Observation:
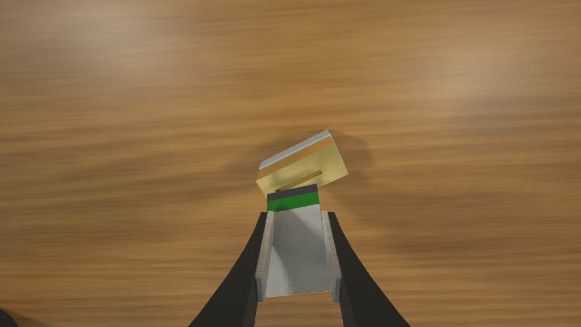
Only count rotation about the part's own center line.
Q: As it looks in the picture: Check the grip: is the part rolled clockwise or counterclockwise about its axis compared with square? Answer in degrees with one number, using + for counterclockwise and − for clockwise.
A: 17
